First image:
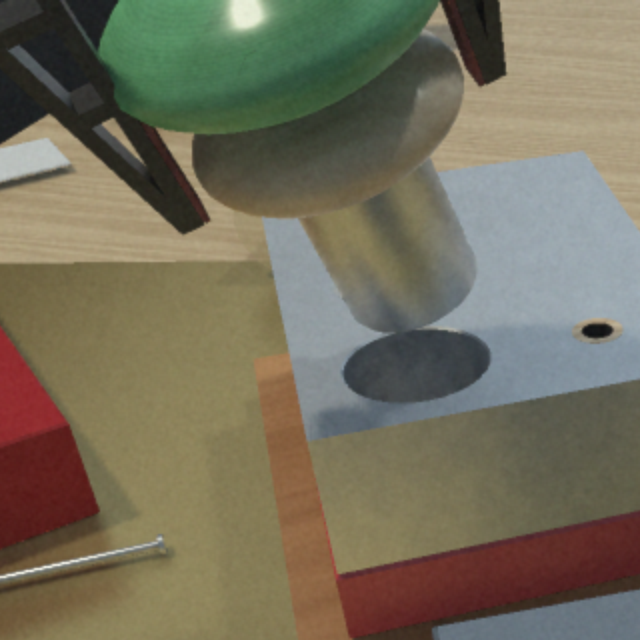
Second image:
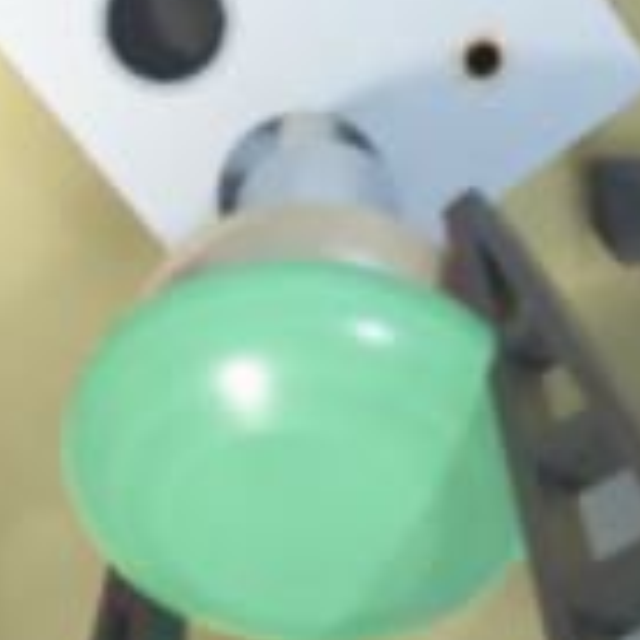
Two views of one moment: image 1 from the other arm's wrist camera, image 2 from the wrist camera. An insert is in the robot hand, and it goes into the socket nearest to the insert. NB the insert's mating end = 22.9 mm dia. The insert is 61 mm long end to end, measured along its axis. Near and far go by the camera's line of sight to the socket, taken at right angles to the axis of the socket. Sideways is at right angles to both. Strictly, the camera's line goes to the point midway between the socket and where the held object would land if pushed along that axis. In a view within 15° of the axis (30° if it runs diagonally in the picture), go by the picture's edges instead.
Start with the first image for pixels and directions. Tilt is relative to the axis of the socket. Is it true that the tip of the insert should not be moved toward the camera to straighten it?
No
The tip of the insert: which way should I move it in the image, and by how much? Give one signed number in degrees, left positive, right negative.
15.1°
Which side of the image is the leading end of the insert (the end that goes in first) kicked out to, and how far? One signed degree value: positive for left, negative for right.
-15.1°
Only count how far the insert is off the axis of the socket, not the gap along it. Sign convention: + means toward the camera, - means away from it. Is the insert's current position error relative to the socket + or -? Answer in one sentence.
The error is -.
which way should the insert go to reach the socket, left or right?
left
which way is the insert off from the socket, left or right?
right
